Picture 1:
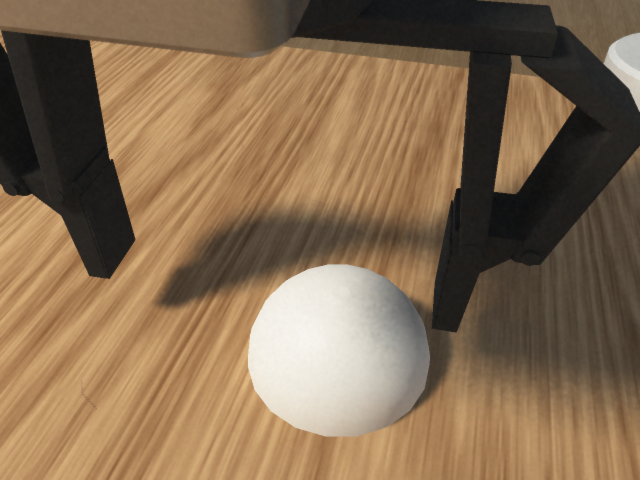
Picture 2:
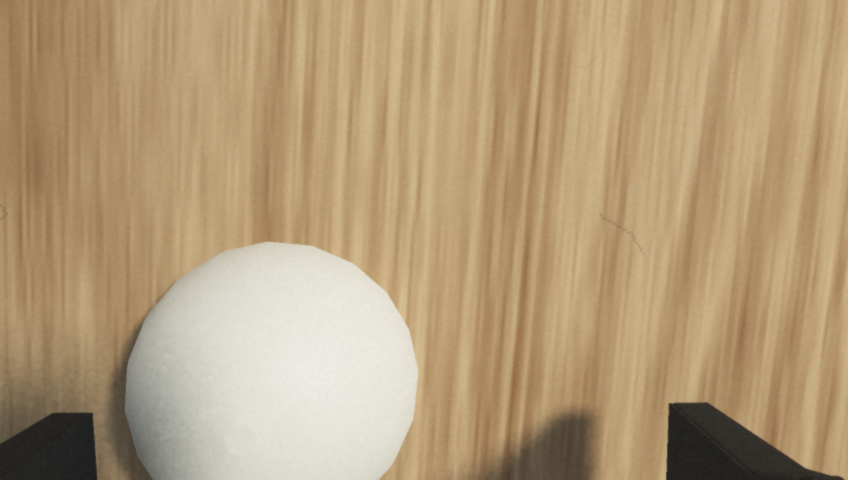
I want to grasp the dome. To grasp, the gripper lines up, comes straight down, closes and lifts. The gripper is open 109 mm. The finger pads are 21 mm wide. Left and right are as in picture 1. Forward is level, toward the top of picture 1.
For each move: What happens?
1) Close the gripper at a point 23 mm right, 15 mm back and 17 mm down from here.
It's held firmly, and lifts cleanly.
